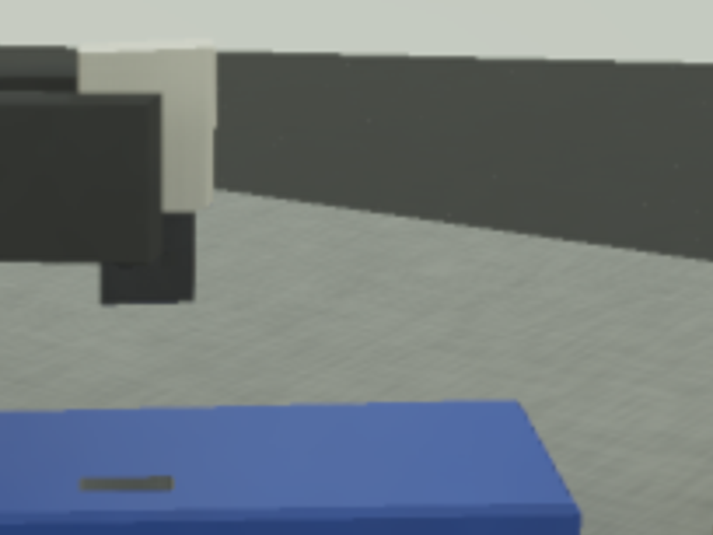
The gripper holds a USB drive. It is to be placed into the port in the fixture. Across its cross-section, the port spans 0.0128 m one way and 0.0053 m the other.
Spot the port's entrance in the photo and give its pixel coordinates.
[126, 484]
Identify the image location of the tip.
[146, 300]
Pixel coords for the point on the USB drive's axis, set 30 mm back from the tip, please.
[145, 57]
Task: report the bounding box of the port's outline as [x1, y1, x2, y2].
[77, 475, 174, 492]
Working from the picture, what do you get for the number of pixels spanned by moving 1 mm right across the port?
7.5
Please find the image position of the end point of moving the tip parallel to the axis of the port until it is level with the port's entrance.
[147, 484]
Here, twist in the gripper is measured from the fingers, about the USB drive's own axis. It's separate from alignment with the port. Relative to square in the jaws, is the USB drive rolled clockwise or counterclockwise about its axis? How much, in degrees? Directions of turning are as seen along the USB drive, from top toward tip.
Counterclockwise, 14.6°
